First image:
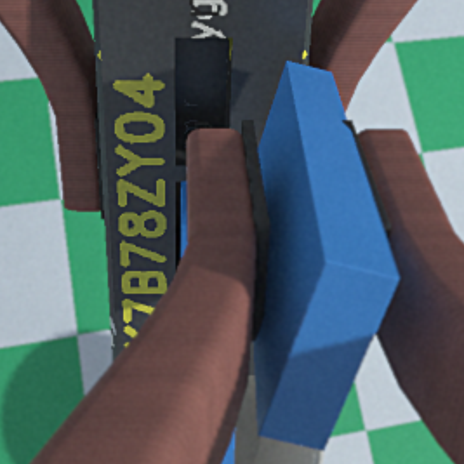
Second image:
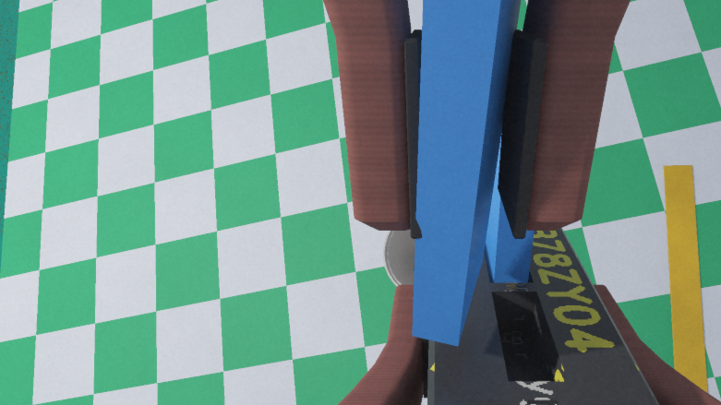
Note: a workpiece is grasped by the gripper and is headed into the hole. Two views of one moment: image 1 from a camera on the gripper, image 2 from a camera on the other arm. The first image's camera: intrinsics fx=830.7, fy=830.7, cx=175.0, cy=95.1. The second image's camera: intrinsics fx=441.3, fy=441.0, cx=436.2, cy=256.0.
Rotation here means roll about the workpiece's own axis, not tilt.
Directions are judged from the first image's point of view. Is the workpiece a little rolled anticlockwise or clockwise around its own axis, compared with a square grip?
Clockwise
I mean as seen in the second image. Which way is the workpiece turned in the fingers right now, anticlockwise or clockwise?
Clockwise
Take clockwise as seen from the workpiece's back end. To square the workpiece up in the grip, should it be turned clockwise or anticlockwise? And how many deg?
Anticlockwise, 14°
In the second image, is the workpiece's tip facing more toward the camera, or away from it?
Away
